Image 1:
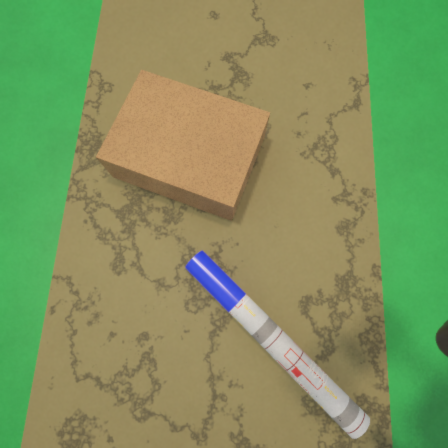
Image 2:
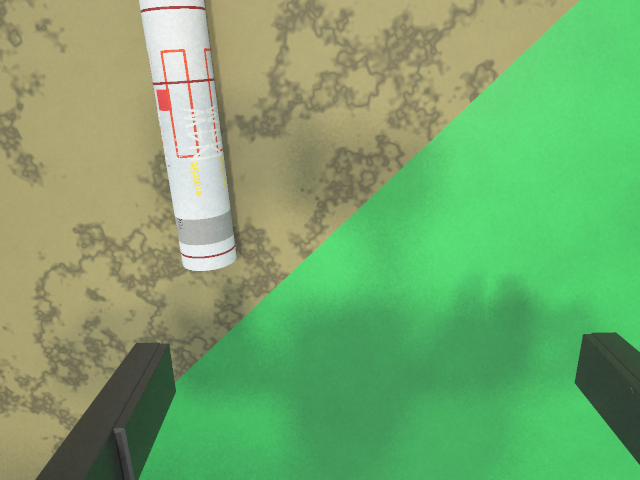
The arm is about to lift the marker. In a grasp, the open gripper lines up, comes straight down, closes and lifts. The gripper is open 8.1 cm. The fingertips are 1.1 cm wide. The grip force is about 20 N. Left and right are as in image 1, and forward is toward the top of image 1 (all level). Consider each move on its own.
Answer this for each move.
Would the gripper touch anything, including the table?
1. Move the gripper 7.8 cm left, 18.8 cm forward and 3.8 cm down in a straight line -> Yes
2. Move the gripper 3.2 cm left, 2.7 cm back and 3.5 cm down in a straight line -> No
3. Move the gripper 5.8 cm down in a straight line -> Yes
